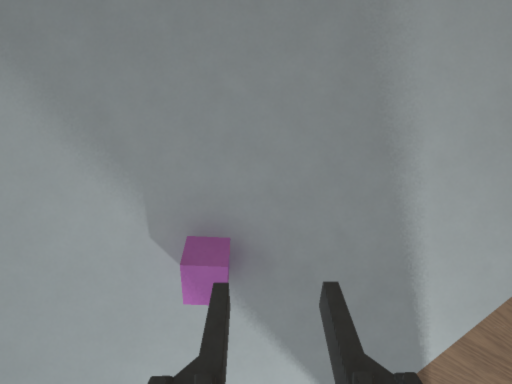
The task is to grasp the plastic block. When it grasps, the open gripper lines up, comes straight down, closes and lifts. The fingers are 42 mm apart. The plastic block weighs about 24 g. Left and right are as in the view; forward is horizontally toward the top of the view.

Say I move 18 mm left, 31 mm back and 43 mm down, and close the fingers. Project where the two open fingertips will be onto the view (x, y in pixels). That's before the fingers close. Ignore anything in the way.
[207, 270] and [274, 270]

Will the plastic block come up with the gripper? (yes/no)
no
